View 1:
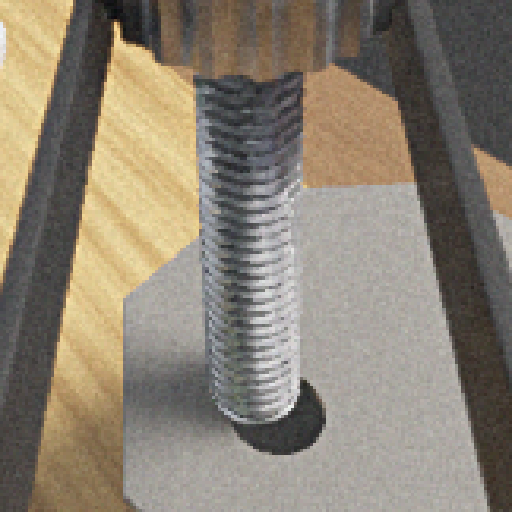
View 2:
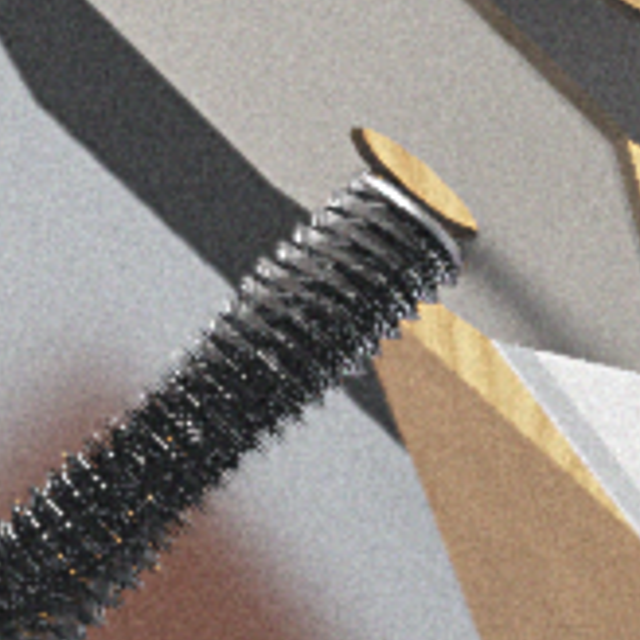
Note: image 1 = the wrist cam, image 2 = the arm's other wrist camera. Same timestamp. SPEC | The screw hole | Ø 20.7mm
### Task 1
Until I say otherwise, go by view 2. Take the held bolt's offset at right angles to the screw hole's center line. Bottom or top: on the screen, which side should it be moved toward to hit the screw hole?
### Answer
top

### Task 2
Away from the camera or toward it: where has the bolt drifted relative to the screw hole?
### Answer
Away from it

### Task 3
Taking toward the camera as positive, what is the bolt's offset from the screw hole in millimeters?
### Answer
-5.3 mm
